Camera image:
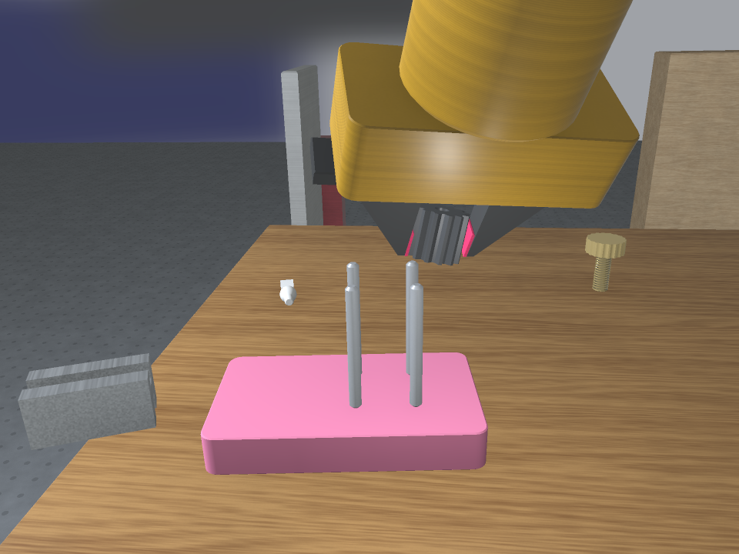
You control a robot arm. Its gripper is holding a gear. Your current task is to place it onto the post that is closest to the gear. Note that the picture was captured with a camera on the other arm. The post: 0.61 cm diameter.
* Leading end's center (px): [431, 256]
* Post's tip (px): [416, 284]
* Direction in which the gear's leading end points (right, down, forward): [-0.18, 0.94, 0.30]
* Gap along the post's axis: 13 mm
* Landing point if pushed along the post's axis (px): [431, 283]
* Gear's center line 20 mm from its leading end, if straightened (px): [432, 213]
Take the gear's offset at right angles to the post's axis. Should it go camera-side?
Yes.
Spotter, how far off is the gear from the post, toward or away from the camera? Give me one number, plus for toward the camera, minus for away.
-2 mm
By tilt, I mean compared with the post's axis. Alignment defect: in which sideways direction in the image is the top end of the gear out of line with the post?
Right
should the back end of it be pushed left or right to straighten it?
left
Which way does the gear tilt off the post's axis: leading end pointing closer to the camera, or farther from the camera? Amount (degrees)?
Closer, 5°
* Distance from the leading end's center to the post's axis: 7 mm
